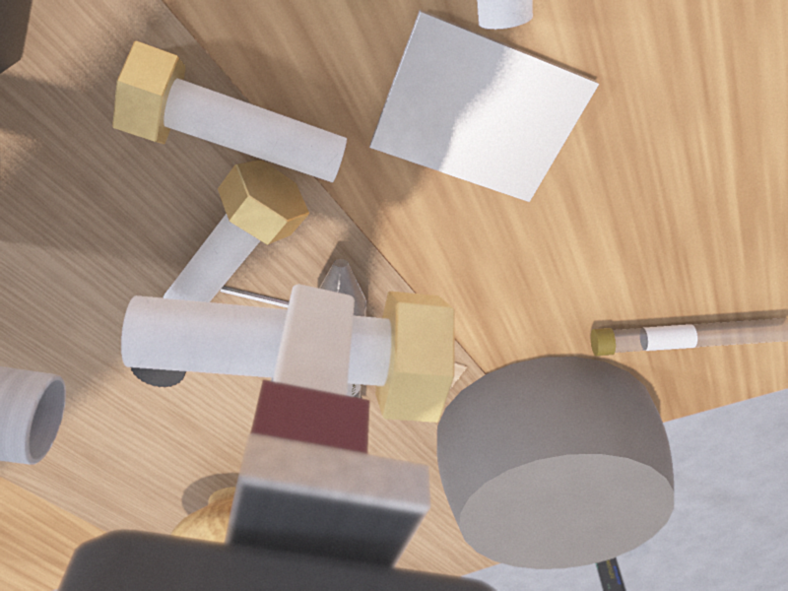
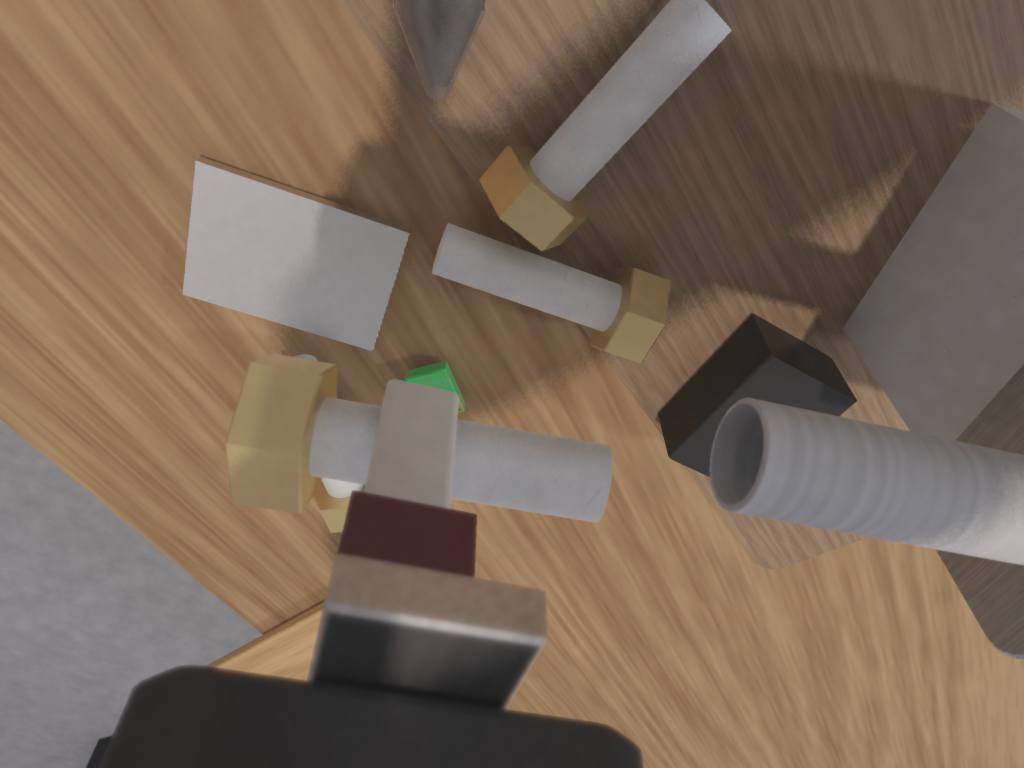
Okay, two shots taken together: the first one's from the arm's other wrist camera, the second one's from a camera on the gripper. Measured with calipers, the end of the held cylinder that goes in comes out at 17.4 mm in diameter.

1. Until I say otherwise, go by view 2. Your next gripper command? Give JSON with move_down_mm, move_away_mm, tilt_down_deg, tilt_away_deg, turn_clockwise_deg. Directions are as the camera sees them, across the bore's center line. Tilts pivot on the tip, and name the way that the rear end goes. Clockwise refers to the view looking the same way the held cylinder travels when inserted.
{"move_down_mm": -11.2, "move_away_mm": -24.7, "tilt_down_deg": -1, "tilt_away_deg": -5, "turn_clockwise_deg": 0}
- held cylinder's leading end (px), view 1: (132, 331)
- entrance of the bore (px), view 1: (47, 419)
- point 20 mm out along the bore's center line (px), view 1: (130, 430)
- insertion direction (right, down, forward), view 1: [-0.97, -0.18, -0.16]
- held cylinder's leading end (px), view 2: (601, 483)
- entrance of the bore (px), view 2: (735, 453)
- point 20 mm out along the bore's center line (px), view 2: (638, 434)
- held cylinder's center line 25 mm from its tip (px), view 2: (491, 465)
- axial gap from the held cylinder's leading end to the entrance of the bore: 17.7 mm
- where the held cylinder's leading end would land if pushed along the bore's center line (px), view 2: (675, 497)
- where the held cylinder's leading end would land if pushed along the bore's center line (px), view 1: (55, 318)
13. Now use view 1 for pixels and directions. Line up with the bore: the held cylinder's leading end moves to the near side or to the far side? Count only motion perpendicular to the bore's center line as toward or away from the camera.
far side
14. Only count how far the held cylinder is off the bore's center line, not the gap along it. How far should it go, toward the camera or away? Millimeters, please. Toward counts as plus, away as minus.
-12.1 mm
